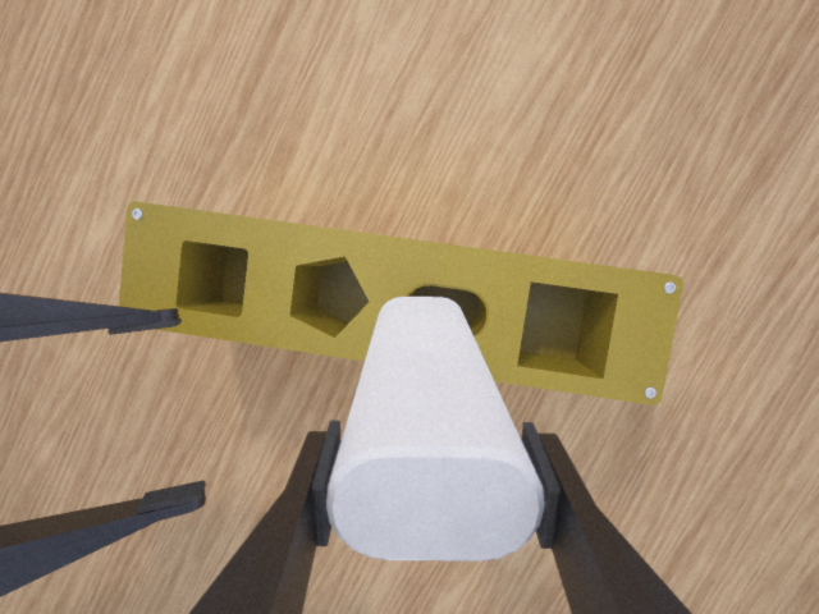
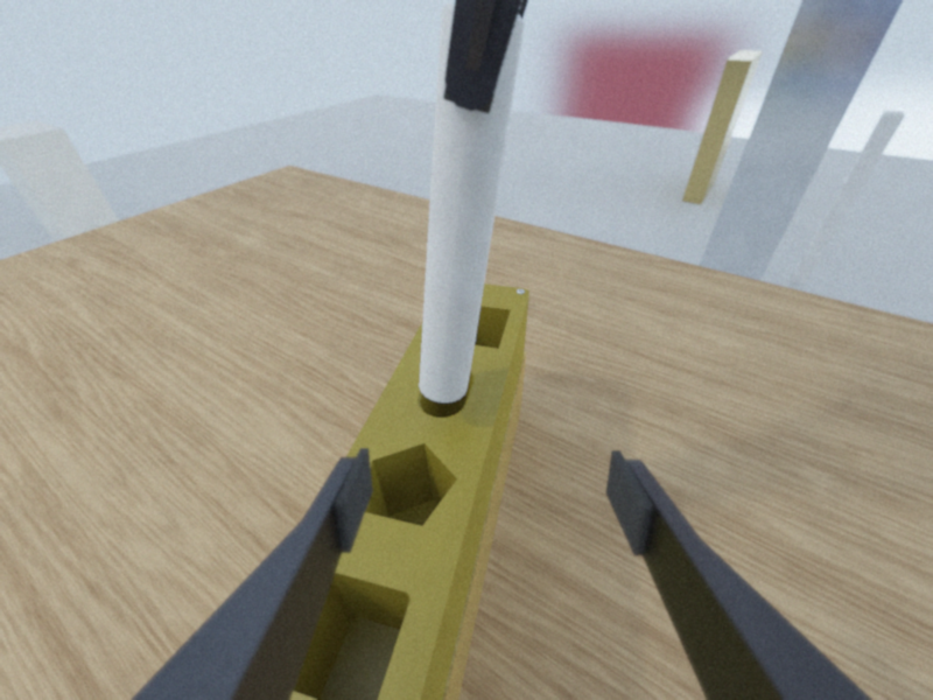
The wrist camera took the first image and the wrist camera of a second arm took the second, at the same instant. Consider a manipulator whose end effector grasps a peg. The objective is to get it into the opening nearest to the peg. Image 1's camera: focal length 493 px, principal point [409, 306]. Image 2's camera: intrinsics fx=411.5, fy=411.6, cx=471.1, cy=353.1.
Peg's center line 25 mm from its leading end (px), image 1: [422, 337]
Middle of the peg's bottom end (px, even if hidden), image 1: [420, 321]
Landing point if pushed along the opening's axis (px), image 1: [422, 316]
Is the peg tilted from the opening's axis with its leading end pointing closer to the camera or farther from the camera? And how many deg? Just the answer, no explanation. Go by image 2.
2 degrees closer
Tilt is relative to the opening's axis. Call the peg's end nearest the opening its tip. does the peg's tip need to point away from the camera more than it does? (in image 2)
yes
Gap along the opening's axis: 17.0 mm
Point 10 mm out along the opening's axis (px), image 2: [446, 372]
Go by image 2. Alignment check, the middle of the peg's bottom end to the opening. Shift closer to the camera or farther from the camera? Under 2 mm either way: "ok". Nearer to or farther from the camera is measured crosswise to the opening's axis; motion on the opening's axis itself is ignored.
Farther
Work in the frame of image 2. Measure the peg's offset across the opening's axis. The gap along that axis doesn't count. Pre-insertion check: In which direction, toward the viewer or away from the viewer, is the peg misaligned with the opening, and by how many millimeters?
Toward the viewer, 9.8 mm
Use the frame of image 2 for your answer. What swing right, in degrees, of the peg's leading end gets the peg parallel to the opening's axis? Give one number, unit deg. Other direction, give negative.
8
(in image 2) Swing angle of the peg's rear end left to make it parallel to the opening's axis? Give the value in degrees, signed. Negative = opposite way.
8
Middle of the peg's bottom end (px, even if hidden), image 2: [445, 376]
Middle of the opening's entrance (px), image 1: [445, 312]
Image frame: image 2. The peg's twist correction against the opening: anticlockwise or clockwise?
The twist correction is clockwise.
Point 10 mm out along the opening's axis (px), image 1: [445, 315]
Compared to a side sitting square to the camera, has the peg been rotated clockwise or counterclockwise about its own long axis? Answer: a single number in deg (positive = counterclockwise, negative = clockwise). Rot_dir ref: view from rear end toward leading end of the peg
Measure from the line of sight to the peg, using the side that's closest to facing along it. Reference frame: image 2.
-5
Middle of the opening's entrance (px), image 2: [447, 387]
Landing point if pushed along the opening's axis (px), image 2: [447, 403]
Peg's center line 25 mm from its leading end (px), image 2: [450, 329]
